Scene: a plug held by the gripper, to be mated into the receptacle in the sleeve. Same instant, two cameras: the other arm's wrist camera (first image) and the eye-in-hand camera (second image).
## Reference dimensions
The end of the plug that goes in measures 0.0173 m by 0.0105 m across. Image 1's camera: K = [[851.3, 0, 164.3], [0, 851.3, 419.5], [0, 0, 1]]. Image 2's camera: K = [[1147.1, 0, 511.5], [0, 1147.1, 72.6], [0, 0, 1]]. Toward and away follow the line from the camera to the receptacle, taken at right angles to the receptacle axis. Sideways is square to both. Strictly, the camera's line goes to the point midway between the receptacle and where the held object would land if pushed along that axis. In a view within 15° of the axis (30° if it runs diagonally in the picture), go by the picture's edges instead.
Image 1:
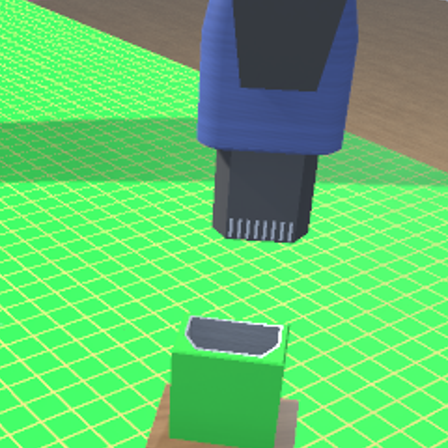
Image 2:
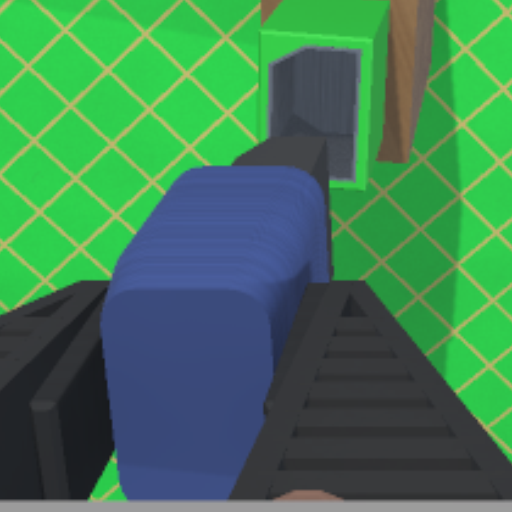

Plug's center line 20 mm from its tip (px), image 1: (270, 117)
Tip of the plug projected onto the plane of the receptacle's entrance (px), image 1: (249, 336)
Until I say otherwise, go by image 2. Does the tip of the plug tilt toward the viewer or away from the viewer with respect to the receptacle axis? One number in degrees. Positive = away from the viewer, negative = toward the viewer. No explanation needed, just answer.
0.0
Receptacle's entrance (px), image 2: (313, 113)
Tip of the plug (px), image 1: (259, 228)
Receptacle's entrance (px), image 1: (232, 336)
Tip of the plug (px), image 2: (285, 206)
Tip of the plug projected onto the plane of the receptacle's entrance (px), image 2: (317, 136)
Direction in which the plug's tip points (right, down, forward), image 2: [0.00, -0.30, 0.95]
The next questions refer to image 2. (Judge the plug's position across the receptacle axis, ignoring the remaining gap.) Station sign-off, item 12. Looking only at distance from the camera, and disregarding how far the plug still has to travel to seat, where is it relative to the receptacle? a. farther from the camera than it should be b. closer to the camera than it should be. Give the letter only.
a
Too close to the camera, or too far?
Too far.
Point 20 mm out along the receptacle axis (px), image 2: (284, 169)
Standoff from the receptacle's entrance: 23 mm
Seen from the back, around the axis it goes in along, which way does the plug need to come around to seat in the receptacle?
Clockwise
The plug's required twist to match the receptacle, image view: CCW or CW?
CW
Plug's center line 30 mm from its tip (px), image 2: (222, 341)
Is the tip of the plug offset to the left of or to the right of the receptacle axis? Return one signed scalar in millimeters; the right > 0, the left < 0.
2
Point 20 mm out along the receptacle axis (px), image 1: (240, 244)
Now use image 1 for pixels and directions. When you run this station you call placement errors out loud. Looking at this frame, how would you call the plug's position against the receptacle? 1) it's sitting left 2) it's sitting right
2
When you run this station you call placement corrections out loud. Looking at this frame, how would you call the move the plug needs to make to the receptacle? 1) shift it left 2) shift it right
1
